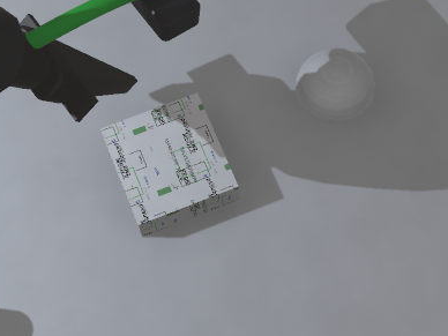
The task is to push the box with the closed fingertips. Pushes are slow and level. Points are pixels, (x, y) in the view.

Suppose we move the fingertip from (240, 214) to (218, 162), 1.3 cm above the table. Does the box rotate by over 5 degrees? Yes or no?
Yes
